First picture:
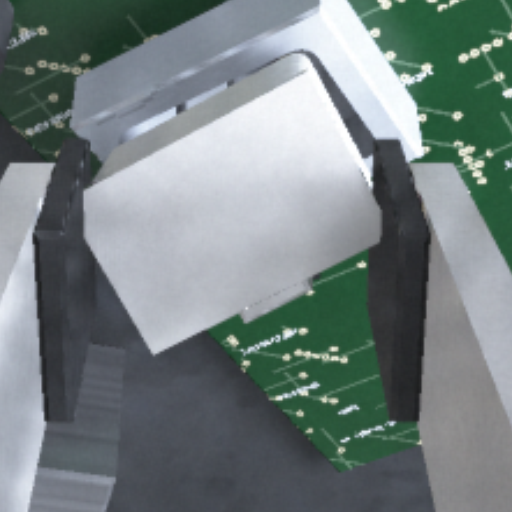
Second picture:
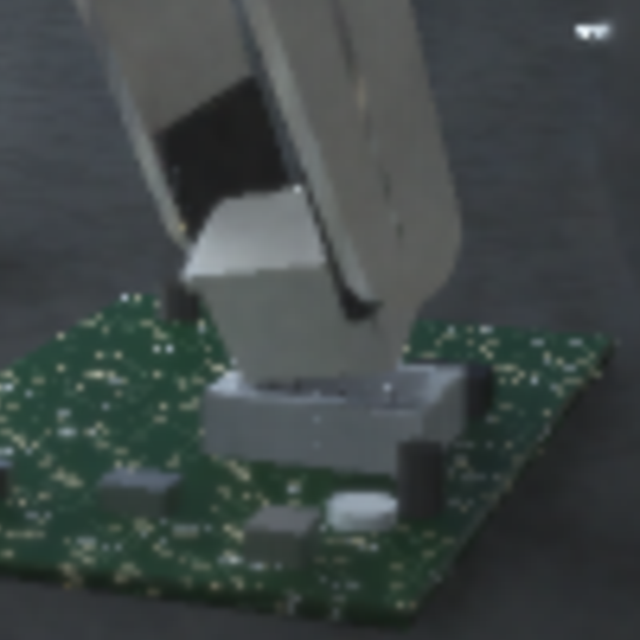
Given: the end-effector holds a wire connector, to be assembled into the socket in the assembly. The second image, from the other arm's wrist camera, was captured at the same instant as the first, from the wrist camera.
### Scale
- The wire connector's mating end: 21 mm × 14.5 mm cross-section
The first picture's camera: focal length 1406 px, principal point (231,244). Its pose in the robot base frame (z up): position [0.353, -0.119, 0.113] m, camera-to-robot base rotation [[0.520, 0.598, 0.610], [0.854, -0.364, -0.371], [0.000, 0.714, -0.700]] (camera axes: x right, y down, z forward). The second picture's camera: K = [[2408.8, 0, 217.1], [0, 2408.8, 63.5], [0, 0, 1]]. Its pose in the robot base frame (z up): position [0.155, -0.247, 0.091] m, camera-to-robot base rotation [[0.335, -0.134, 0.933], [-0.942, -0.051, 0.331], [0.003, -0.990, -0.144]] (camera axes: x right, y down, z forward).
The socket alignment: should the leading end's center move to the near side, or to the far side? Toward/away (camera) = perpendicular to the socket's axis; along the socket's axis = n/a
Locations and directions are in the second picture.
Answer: Far side
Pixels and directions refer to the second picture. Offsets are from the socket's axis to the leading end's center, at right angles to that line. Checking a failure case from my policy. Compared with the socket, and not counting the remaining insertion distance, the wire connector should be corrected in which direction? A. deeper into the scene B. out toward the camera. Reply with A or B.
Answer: A
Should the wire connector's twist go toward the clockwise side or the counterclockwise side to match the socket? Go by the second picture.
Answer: counterclockwise
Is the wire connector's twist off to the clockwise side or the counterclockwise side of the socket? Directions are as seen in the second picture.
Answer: clockwise
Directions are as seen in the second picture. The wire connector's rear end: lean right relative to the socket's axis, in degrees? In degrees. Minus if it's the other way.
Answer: -19
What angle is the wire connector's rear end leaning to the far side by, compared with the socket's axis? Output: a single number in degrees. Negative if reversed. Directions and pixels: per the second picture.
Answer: -23
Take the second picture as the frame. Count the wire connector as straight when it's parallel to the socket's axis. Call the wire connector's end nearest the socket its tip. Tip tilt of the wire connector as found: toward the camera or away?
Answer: As found, the tip is tilted 23° away from the camera.
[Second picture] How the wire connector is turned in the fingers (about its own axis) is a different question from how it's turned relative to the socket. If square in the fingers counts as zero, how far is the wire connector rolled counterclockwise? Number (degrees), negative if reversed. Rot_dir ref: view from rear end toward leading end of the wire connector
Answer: 29
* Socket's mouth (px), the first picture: (248,144)
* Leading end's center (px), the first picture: (239,169)
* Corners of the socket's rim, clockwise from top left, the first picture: (111,137), (308,43), (384,150), (195,232)
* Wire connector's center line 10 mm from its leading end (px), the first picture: (233,195)
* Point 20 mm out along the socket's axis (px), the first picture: (250,298)
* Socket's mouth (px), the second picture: (336,379)
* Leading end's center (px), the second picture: (330,339)
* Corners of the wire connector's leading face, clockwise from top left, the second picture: (268,308), (424,293), (397,373), (236,385)
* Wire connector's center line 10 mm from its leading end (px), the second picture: (304,276)
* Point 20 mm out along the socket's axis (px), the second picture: (337,219)
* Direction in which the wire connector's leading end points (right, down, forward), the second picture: [0.34, 0.81, 0.48]
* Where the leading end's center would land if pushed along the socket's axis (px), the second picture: (330,383)
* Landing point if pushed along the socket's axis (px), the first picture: (239,130)
